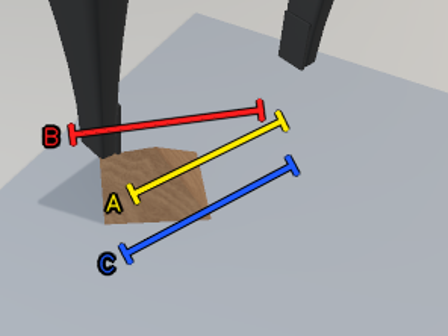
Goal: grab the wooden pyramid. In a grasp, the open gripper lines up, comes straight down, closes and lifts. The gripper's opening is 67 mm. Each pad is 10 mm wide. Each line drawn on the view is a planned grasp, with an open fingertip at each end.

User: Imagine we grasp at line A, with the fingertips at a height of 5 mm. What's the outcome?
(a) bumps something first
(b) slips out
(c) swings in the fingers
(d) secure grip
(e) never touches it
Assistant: a
